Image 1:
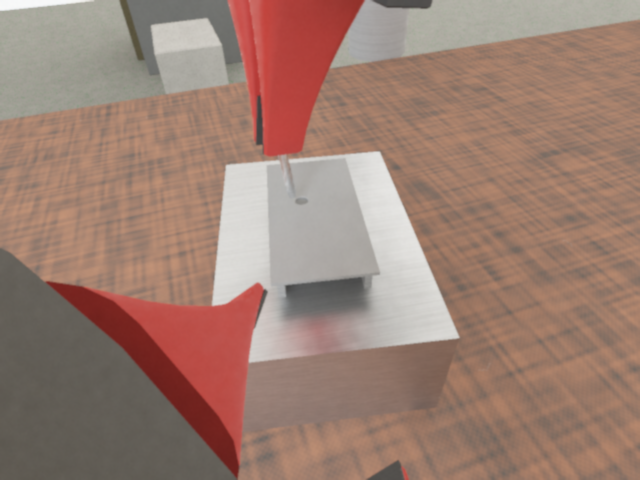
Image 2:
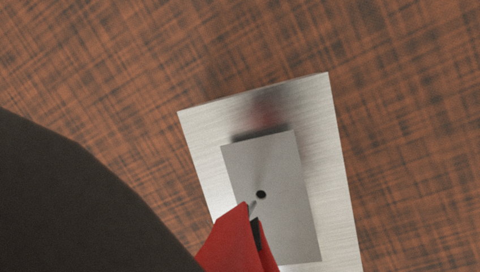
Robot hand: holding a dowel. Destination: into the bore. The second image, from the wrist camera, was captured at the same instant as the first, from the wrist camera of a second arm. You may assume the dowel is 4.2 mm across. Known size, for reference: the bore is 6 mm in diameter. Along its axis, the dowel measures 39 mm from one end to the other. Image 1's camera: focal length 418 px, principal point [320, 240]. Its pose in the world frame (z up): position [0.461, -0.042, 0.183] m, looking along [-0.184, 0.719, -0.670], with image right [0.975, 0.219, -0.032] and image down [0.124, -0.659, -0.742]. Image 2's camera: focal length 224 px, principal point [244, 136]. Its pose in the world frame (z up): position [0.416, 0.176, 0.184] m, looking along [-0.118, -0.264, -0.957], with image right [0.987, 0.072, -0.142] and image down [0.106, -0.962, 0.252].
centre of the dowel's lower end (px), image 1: [292, 196]
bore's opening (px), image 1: [301, 200]
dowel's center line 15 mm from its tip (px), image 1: [285, 166]
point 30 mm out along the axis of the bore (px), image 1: [297, 142]
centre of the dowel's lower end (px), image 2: [254, 202]
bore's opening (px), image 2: [260, 195]
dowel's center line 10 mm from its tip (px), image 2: [249, 210]
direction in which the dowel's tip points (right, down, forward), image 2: [0.30, -0.12, 0.95]
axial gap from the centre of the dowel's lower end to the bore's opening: 3.9 mm
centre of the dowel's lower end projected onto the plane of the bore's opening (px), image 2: [255, 199]
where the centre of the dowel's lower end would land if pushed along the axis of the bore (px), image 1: [293, 203]
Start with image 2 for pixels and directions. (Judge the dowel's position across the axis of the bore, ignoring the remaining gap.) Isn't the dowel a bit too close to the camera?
No
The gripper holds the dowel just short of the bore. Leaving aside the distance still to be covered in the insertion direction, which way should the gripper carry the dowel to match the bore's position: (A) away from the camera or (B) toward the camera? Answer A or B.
B
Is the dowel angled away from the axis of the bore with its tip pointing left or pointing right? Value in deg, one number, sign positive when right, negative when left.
10.1
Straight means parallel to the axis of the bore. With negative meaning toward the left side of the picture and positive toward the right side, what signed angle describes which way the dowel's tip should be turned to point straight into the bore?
-10.1°
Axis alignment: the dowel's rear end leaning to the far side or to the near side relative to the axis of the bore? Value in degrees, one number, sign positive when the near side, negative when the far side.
6.3
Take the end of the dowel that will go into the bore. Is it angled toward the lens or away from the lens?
Away from the lens
